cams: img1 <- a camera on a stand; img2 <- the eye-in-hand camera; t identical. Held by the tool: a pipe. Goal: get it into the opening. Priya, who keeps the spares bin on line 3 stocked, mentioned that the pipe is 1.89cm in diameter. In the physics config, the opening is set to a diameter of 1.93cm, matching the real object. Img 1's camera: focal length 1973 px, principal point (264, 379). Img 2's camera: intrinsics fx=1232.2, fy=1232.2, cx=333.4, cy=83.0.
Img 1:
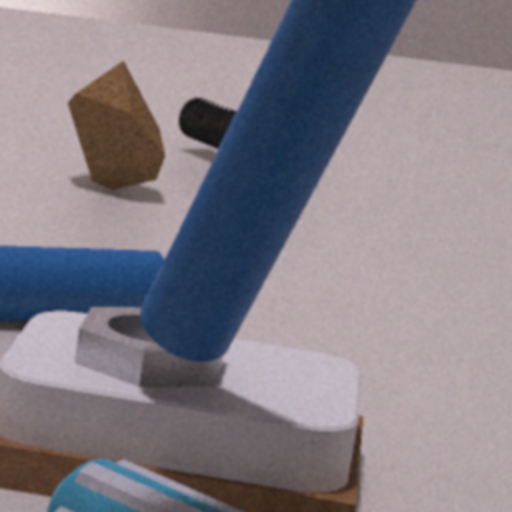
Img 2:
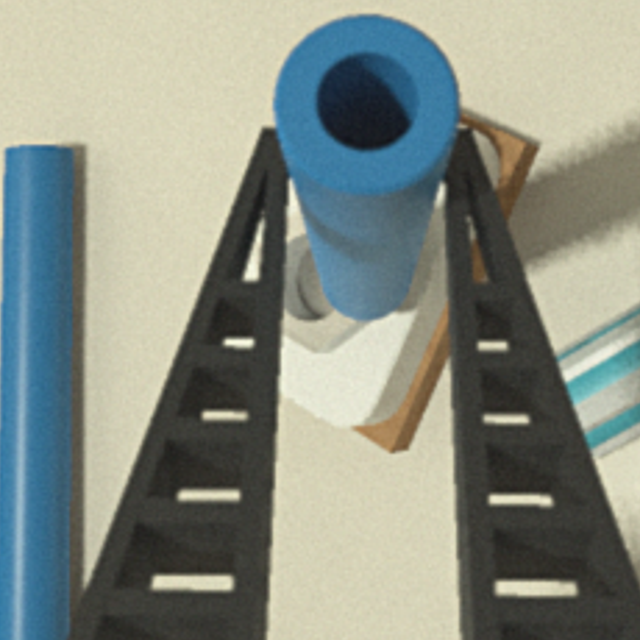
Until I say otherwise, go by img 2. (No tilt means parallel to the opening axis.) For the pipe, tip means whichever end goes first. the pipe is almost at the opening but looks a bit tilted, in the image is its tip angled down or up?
its tip is angled down.
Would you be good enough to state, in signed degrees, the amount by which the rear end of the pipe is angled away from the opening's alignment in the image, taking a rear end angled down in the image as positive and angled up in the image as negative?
-7°
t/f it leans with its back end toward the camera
true
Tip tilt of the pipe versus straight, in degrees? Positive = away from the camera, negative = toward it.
+28°
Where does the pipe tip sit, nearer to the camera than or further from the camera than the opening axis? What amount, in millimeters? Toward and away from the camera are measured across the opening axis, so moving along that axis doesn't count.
Nearer, 17.1 mm
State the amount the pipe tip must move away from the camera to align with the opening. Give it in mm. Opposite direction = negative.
17.1
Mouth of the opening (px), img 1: (154, 328)
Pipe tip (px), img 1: (185, 326)
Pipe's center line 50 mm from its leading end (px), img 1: (284, 133)
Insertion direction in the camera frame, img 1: [-0.15, 0.94, 0.30]
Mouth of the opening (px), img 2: (310, 276)
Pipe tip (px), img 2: (365, 275)
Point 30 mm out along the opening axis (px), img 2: (233, 270)
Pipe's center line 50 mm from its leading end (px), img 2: (366, 238)
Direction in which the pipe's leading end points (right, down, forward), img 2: [0.02, 0.27, 0.96]
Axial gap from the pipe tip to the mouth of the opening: 6.1 mm
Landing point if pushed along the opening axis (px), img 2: (379, 276)
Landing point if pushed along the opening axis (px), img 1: (181, 355)
